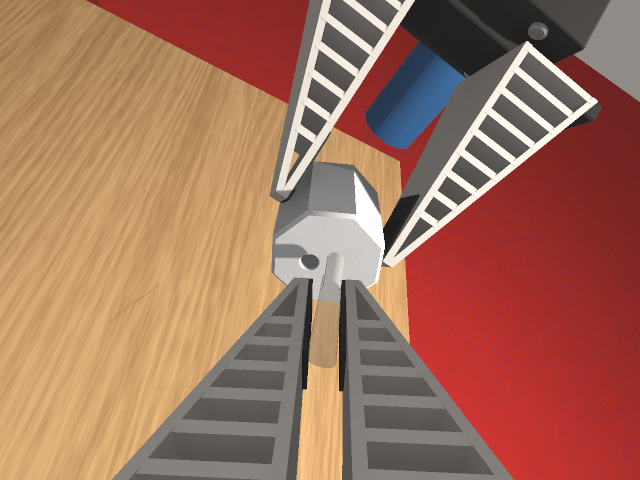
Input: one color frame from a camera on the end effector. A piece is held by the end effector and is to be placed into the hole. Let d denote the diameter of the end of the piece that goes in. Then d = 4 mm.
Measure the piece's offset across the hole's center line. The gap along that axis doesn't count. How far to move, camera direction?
3 mm away from the camera.
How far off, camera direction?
3 mm too close to the camera.
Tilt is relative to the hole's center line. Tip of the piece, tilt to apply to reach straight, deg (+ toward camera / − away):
-10°
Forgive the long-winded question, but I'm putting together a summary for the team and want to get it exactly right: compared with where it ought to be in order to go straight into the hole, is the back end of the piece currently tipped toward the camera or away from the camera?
Away
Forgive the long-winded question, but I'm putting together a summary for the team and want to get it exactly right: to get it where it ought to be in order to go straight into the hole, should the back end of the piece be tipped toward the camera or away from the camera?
Toward
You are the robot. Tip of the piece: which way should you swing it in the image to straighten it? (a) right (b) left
b
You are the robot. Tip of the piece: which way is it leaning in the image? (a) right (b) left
a
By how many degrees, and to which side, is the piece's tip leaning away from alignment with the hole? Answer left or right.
5 degrees, right
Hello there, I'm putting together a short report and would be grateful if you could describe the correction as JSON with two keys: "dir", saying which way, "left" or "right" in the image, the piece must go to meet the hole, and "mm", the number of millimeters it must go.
{"dir": "left", "mm": 6}
